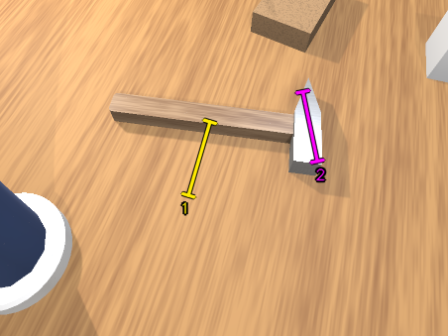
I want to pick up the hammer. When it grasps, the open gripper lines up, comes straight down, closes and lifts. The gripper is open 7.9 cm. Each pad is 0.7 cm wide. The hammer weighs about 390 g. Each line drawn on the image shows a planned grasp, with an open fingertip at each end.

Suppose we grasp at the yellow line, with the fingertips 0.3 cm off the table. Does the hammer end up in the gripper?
No.
